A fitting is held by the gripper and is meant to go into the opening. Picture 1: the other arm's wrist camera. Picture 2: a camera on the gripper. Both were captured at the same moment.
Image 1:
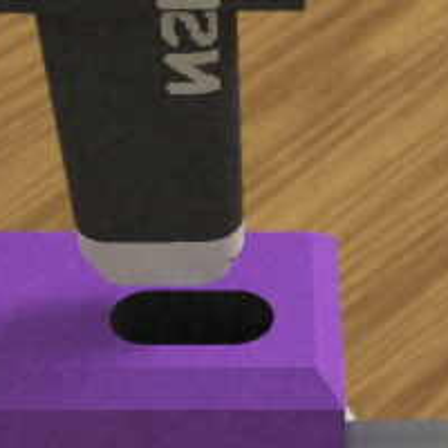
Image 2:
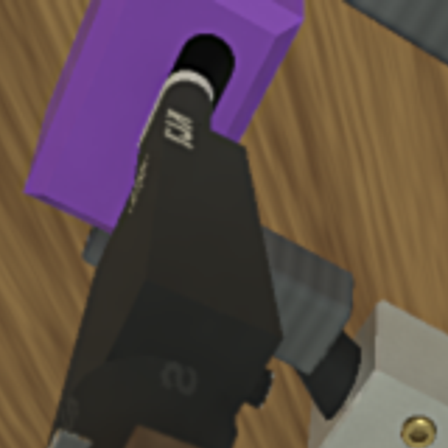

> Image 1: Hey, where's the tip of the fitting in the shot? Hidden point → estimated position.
(164, 265)

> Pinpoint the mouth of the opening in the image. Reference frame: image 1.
(191, 316)

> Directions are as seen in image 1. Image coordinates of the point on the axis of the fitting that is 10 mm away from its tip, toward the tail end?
(147, 109)

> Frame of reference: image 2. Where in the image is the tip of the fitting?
(176, 112)

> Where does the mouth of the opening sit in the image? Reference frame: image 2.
(194, 87)

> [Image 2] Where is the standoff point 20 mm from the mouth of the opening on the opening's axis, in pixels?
(181, 201)

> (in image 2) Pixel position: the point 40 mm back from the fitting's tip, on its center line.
(150, 391)

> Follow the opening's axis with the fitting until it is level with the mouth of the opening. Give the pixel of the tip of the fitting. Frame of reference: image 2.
(178, 96)

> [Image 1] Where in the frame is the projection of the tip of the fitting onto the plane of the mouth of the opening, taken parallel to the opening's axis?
(168, 306)

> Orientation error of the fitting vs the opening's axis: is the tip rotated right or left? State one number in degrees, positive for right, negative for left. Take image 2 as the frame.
-1

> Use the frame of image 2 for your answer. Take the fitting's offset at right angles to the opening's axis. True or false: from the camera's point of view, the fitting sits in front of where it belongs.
False

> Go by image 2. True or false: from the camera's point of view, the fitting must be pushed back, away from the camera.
False

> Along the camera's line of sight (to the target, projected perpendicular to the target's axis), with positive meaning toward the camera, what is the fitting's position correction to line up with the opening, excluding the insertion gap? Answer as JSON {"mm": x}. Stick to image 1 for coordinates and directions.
{"mm": 1.1}

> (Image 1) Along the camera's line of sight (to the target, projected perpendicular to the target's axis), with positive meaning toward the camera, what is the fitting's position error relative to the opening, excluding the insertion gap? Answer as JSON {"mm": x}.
{"mm": -1.1}

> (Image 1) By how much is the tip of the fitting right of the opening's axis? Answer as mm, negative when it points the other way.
-1.3

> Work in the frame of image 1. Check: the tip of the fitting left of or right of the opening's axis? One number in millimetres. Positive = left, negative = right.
1.3
